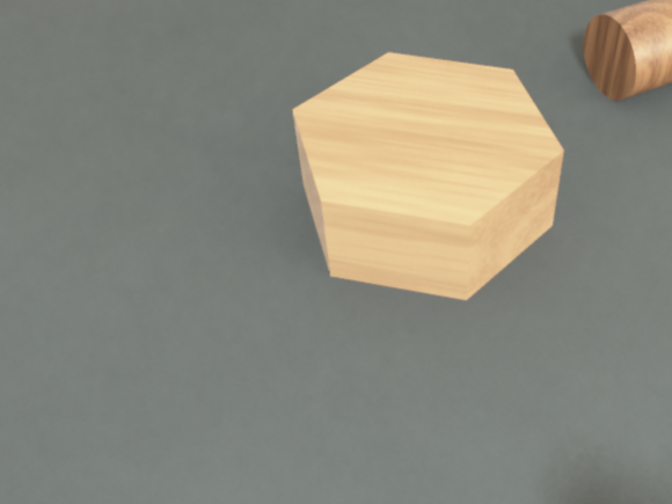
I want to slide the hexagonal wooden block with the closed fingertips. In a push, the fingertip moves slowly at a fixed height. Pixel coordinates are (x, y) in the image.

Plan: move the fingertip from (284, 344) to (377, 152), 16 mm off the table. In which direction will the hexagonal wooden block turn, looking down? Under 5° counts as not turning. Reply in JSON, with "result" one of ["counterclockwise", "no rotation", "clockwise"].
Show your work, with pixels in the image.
In the image, it goes mostly up.
The center of mass is at (425, 168). Projected to the push's height, it's at (425, 156).
The push's line passes left of the center of mass.
Pushing up, left of the center of mass, turns it clockwise.
Answer: {"result": "clockwise"}
